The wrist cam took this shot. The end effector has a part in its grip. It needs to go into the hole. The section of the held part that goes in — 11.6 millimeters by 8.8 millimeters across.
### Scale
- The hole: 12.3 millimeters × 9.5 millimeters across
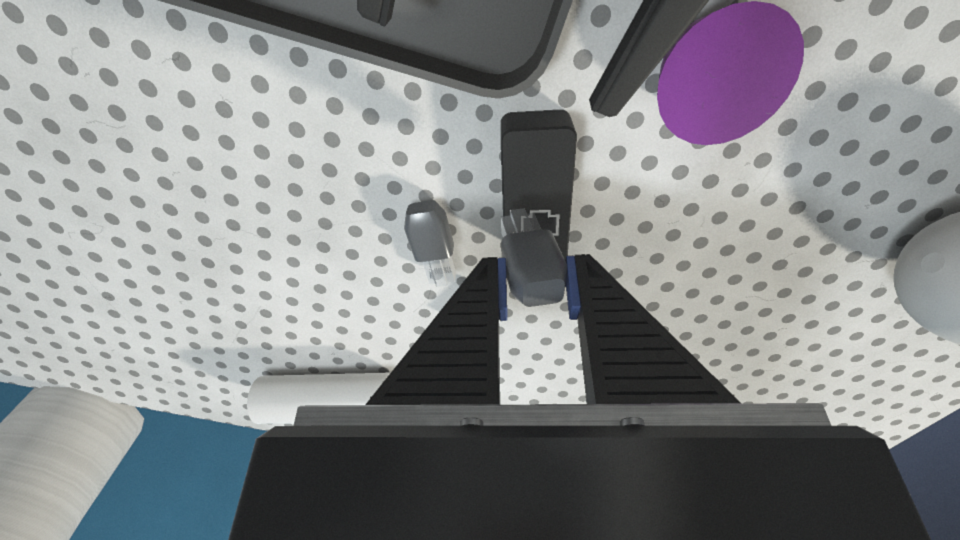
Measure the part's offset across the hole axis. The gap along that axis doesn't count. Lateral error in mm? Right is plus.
-7.9 mm
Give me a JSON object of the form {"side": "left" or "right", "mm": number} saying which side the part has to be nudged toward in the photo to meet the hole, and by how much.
{"side": "right", "mm": 7.9}
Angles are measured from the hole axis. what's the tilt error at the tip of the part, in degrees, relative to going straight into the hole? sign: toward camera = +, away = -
+2°
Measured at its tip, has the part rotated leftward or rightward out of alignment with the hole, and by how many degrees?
Leftward, 9°
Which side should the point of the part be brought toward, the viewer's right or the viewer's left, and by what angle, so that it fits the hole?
The viewer's right, 9°
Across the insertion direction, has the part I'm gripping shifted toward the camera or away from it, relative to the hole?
It has shifted toward the camera.
